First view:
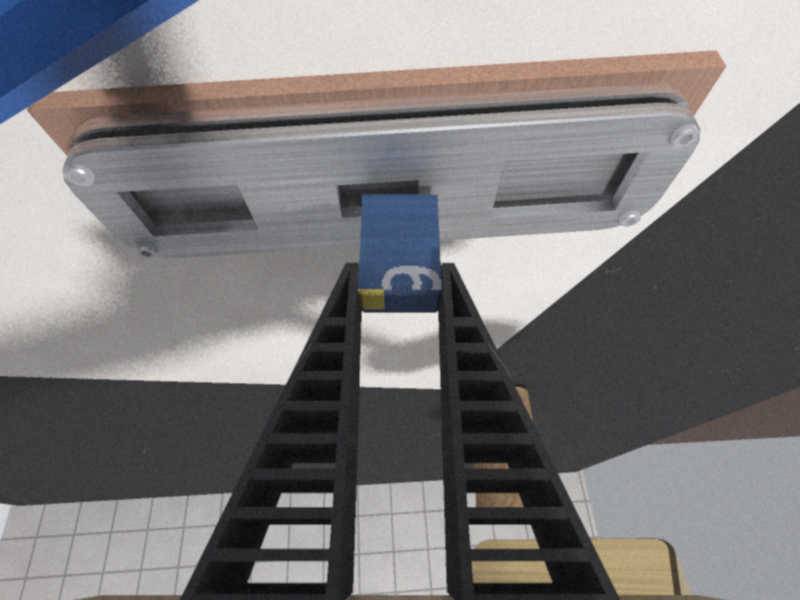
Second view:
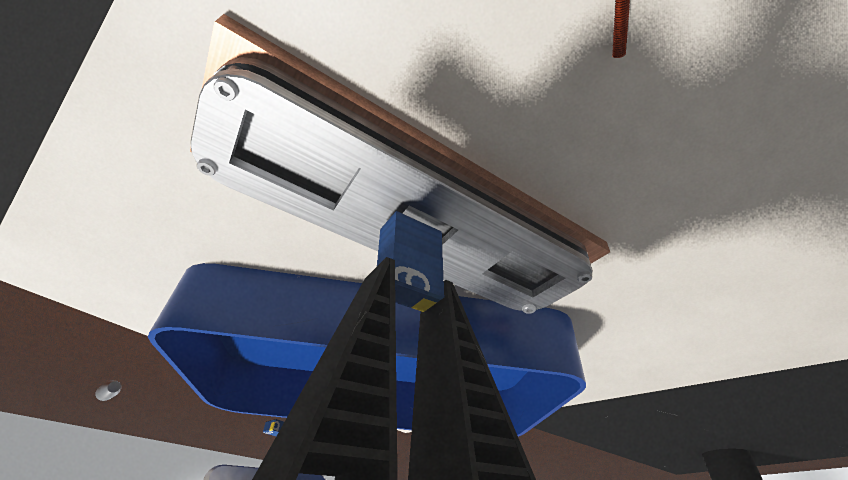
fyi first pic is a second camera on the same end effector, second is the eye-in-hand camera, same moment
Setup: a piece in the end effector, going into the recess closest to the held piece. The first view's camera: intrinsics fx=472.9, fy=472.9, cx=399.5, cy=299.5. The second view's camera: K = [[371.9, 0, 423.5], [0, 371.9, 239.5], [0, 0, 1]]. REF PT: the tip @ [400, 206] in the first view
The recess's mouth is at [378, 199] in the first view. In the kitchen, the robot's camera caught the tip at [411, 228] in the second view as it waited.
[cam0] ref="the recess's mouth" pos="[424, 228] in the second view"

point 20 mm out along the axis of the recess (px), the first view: [383, 273]

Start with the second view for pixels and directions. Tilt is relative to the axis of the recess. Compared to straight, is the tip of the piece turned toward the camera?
Yes

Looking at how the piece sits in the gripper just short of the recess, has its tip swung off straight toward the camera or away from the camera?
Its tip has swung 2° toward the camera.
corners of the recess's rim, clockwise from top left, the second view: [409, 205], [458, 229], [438, 248], [390, 226]
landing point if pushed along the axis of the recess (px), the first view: [399, 198]

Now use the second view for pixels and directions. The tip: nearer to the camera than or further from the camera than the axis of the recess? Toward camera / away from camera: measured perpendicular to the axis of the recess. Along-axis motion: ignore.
nearer

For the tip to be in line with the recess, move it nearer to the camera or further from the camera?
further

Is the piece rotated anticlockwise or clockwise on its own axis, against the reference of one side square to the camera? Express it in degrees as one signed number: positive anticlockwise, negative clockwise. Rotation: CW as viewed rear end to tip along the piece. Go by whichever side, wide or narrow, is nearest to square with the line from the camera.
-31
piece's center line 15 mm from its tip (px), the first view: [400, 261]

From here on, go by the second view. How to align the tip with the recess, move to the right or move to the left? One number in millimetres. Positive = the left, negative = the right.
-4.3

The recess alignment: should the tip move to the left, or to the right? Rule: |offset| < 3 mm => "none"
right
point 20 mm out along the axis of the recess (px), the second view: [420, 279]

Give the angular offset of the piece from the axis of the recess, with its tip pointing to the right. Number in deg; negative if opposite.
-3

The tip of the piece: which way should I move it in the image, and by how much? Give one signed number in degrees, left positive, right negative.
-3°

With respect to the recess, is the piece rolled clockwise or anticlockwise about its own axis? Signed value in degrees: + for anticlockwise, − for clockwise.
-1
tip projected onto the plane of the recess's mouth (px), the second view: [411, 222]
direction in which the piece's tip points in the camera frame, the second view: [0.00, -0.77, 0.63]

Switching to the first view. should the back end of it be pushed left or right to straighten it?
right

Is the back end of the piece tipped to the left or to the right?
left
